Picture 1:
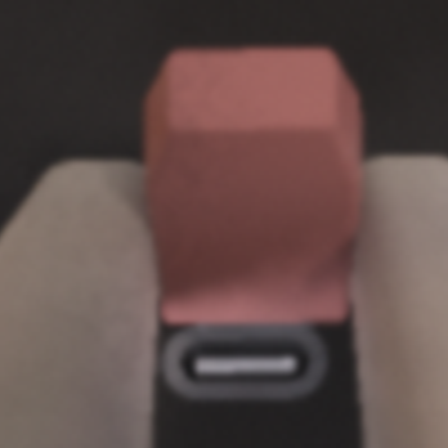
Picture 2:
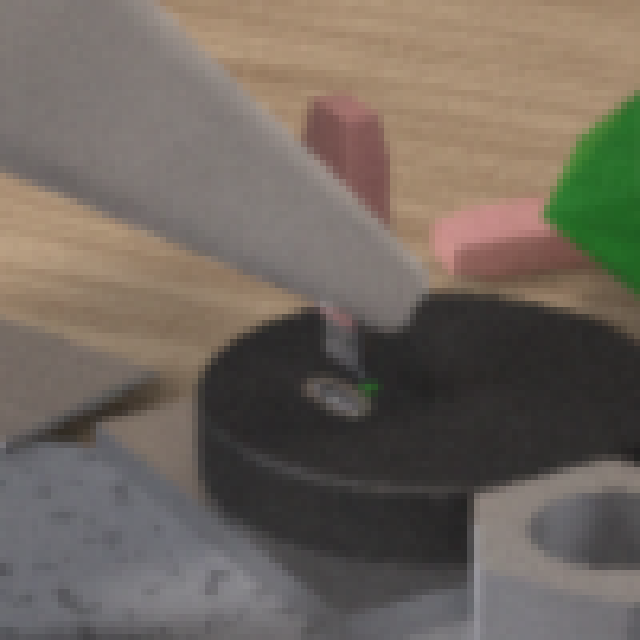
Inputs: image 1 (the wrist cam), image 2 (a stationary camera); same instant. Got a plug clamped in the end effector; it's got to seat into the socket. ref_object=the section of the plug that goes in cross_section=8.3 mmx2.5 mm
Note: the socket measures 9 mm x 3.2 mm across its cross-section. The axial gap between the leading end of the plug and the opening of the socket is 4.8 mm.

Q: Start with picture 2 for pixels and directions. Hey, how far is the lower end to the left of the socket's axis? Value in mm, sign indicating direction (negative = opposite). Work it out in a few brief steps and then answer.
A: Lower end at (348, 361), socket at (337, 396)
Gap along the axis ≈ 4.8 mm
Pushed straight in, it lands at (349, 396)
Its miss has a component of 12.0 px to the right
Scale that way ≈ 8.22 px/mm
Offset = 12.0 / 8.22 = 1.5 mm
Answer: -1.5
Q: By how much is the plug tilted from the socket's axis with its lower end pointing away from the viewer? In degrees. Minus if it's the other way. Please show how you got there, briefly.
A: If it were straight, the plug would be seen about 66° from end-on
It's seen about 66° from end-on
Its top leans 66 - 66 = 0°
Answer: 0
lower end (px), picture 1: (255, 319)
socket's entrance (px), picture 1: (245, 361)
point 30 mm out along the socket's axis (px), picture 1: (239, 176)
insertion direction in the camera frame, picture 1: [-0.02, 0.41, 0.91]
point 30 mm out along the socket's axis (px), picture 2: (333, 169)
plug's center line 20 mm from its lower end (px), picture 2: (346, 209)
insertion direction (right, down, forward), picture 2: [0.05, 0.93, 0.35]
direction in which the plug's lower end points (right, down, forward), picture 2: [0.05, 0.93, 0.35]
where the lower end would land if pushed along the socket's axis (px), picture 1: (255, 344)
